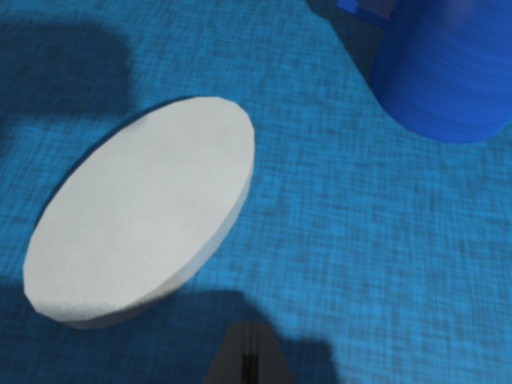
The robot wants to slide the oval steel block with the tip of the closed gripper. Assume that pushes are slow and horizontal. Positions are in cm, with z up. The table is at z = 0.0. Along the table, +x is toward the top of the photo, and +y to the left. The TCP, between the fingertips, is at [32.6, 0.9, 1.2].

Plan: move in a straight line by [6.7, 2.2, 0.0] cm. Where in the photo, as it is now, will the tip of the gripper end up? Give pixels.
[196, 166]

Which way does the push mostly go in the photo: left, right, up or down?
up

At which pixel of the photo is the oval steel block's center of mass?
[155, 200]

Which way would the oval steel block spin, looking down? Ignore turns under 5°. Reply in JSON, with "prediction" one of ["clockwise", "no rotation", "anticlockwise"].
{"prediction": "anticlockwise"}
